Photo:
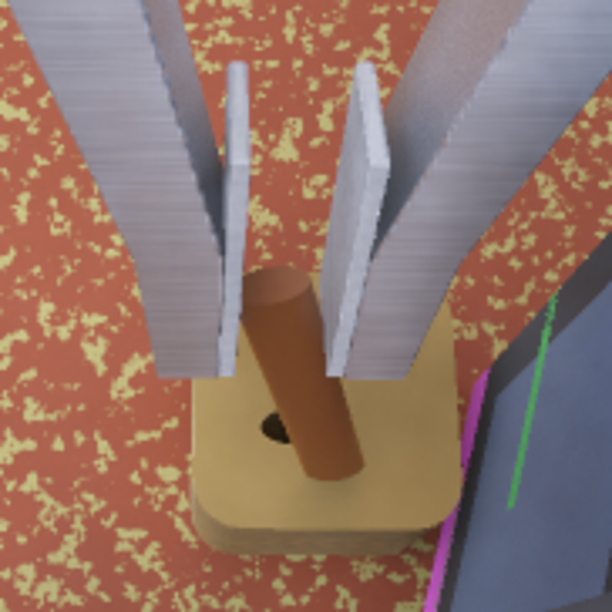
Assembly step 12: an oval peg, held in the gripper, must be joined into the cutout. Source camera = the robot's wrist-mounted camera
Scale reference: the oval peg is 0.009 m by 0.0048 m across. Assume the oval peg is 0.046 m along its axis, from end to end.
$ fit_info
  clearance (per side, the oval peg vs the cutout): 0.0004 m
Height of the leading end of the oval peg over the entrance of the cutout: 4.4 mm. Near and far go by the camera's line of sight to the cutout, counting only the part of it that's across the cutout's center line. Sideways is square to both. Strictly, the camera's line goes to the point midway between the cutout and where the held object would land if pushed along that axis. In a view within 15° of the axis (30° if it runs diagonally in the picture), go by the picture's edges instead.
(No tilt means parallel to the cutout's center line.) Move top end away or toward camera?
toward

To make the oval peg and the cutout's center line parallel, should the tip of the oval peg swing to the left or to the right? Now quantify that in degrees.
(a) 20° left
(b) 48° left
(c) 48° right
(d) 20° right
a

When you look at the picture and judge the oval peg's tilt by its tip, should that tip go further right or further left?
The tip should go further left.

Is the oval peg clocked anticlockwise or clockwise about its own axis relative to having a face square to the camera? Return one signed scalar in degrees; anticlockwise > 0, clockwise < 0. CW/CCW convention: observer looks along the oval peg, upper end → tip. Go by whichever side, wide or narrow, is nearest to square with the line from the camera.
-16

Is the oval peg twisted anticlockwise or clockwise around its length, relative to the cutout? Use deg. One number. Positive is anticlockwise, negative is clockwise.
0

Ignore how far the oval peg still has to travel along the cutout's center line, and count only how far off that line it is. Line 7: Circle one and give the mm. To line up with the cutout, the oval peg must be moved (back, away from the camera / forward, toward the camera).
Back, away from the camera, 4.1 mm

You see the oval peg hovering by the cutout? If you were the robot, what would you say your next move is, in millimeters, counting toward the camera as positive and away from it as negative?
-4.1 mm

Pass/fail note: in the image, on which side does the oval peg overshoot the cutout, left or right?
Right
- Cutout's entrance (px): (293, 426)
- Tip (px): (333, 465)
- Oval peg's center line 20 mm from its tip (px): (310, 400)
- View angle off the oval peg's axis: 27°
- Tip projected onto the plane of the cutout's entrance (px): (329, 473)
